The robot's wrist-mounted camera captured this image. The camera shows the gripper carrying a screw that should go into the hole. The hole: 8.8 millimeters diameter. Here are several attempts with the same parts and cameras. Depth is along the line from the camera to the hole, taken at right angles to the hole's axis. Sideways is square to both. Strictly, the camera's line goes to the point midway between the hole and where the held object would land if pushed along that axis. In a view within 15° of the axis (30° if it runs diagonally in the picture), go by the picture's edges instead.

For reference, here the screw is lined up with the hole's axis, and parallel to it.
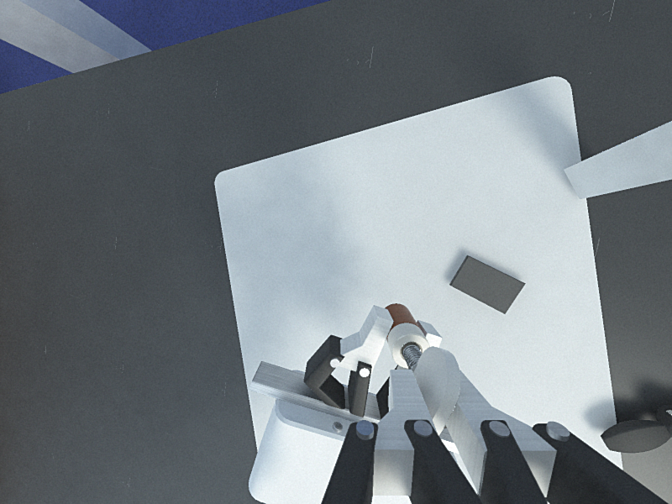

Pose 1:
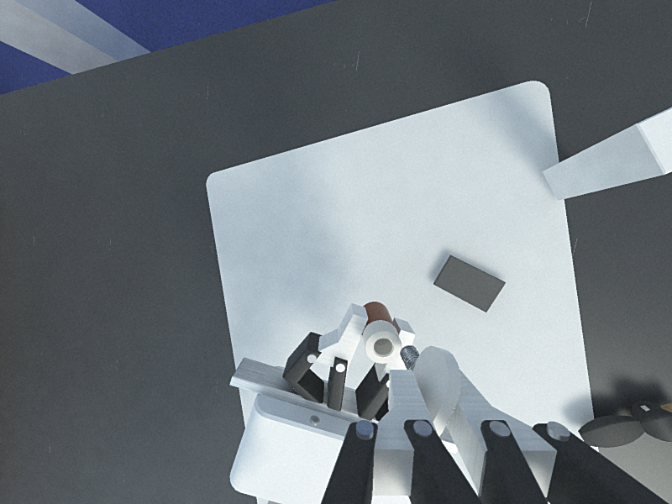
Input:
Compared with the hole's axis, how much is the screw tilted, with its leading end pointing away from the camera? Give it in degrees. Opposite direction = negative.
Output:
-1.1

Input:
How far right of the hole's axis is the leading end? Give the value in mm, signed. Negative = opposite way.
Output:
9.8

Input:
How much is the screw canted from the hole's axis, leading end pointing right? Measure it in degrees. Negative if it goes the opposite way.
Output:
-2.9

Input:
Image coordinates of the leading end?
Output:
[408, 352]

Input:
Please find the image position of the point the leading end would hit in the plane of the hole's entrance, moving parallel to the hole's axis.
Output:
[405, 345]

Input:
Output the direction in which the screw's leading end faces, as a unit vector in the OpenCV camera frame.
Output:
[-0.04, -0.22, 0.97]

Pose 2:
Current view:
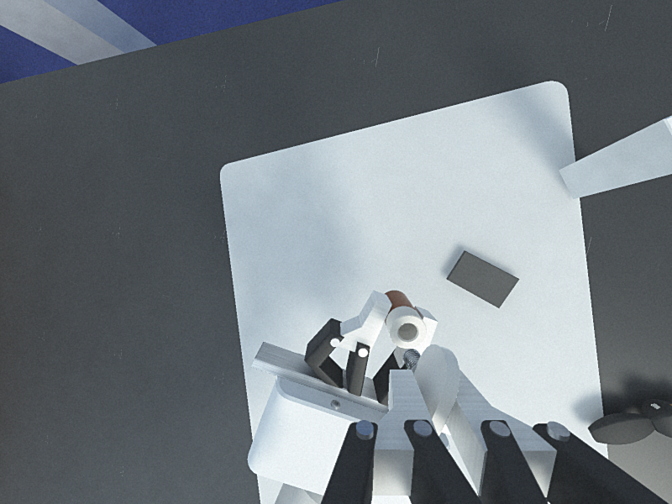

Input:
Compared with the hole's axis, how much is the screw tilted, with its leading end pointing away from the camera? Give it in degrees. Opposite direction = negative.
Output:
4.8

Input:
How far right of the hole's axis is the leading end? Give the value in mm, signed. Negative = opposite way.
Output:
-3.5

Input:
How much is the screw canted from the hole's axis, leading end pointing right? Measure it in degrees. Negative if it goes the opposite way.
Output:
-2.8

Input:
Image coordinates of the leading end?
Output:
[411, 356]

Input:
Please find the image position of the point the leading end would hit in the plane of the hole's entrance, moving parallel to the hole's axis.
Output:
[406, 346]

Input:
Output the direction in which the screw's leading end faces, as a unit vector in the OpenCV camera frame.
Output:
[0.00, -0.11, 0.99]

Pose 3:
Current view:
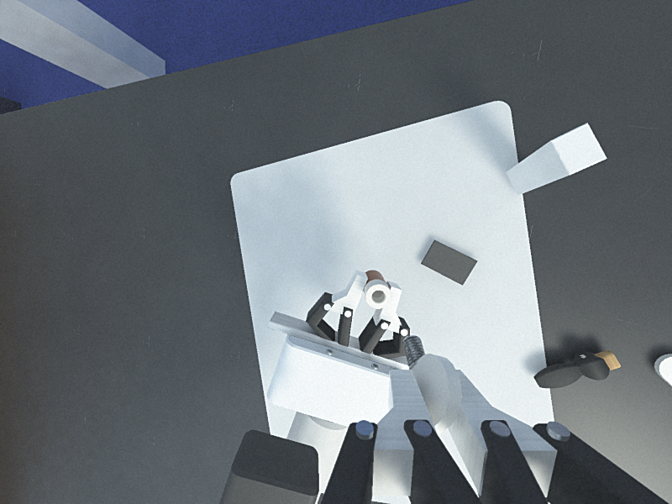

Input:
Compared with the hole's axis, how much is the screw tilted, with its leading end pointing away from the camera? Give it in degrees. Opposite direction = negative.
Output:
-19.2

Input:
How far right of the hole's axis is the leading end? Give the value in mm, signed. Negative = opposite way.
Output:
6.4

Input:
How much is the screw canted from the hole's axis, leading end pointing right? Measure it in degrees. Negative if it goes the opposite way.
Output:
8.6

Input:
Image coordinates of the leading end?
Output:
[411, 340]

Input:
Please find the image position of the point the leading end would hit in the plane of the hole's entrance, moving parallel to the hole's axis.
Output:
[386, 290]

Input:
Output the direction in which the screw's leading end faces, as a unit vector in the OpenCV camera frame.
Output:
[0.01, -0.55, 0.83]

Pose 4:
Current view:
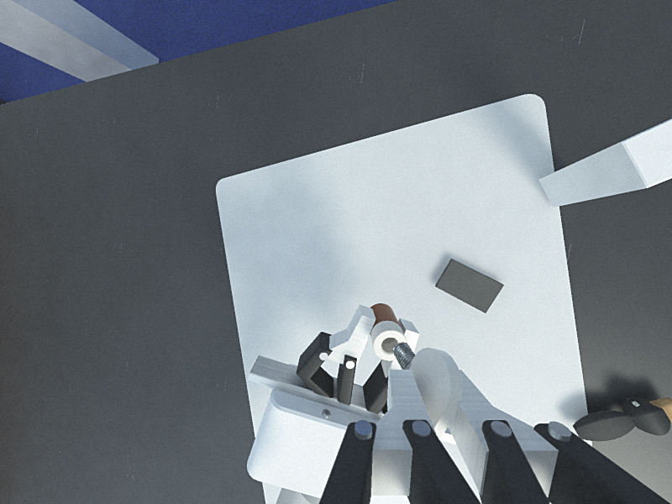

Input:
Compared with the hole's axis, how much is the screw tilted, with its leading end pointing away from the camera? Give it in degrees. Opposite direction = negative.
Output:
-9.4

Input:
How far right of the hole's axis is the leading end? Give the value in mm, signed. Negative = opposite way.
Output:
4.1

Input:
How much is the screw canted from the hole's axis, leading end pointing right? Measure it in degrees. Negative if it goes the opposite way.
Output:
-7.4

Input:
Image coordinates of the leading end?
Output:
[400, 349]

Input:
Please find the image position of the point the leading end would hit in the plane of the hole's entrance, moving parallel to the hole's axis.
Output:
[393, 331]

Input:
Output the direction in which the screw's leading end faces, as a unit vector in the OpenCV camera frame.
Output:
[-0.17, -0.32, 0.93]

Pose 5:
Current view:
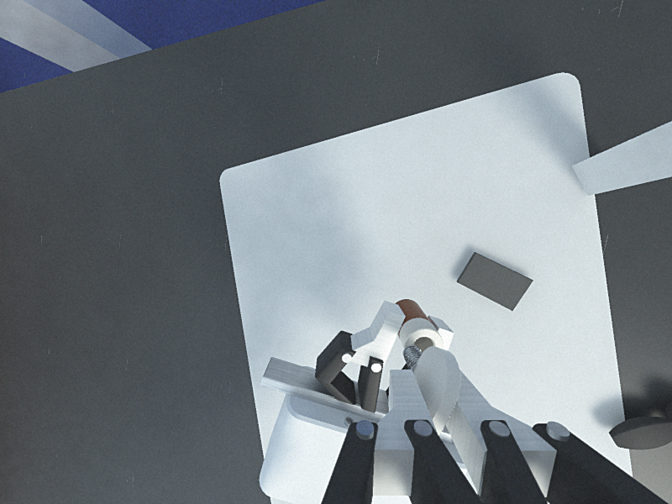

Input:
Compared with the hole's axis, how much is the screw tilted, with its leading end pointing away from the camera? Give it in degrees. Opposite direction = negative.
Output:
0.0

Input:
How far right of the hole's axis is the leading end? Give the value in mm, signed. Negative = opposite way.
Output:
-6.1

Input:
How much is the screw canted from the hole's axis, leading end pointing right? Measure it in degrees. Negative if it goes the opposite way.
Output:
0.0

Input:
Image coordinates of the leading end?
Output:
[411, 352]

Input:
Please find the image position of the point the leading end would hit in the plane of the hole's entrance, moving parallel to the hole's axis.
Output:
[411, 351]

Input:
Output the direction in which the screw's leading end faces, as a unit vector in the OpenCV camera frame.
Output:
[0.01, -0.22, 0.98]

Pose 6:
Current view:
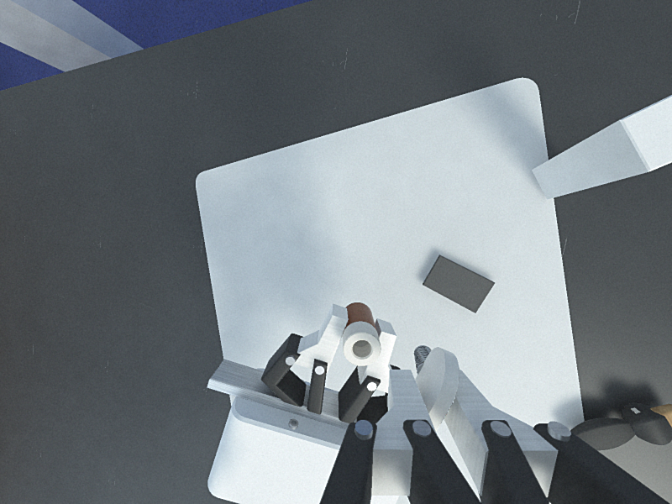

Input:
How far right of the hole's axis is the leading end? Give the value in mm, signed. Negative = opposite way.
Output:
25.2

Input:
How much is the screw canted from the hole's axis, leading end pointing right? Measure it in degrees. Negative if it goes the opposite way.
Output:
10.6

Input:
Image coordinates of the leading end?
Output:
[423, 352]

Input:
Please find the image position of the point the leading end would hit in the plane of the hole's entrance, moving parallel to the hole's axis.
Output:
[421, 349]

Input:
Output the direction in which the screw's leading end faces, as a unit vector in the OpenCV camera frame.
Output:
[0.20, -0.22, 0.95]
